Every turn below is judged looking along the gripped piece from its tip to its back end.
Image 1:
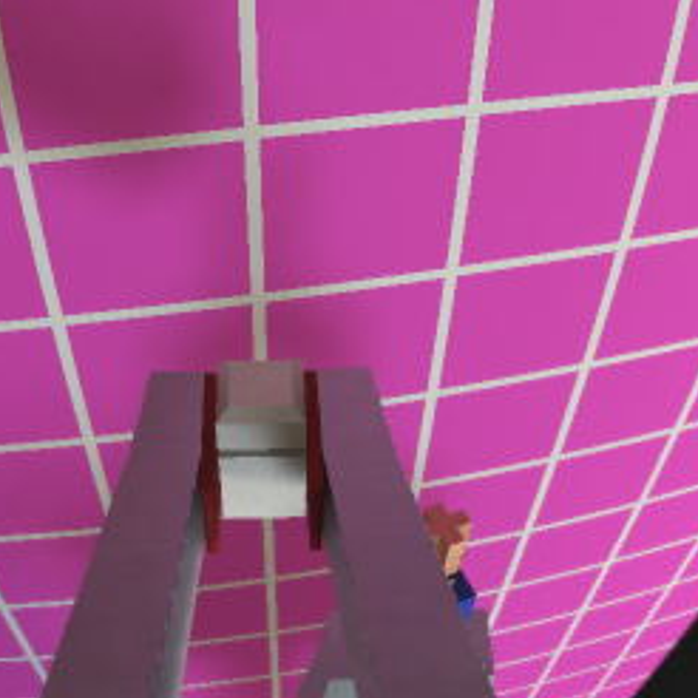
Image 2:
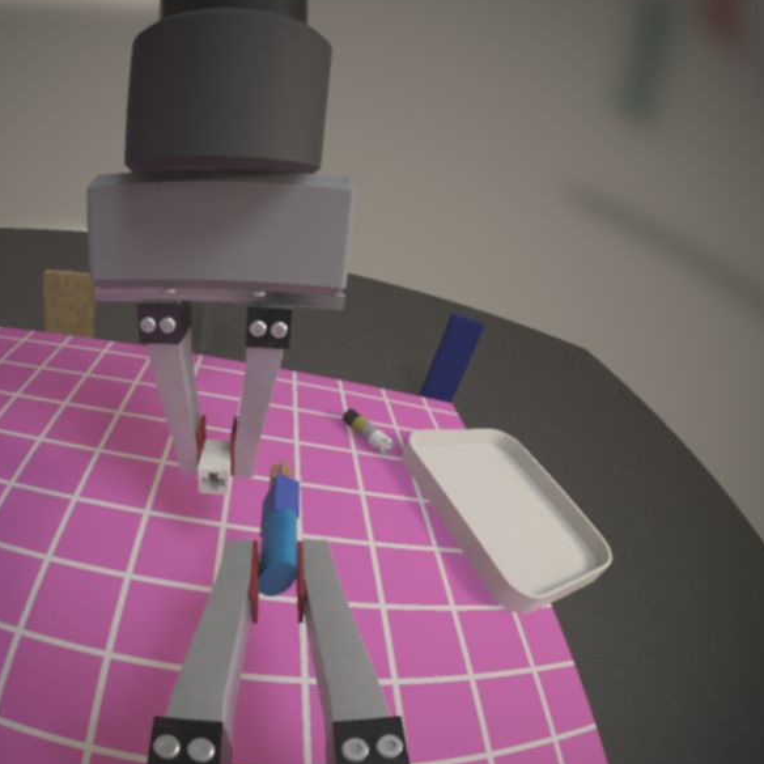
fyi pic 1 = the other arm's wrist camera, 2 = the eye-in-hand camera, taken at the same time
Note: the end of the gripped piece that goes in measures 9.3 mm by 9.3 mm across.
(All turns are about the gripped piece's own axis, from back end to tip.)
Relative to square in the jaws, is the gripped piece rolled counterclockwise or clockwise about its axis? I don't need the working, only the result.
Counterclockwise

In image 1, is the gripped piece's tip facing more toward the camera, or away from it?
Toward

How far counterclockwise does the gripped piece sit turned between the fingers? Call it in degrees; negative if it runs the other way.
23
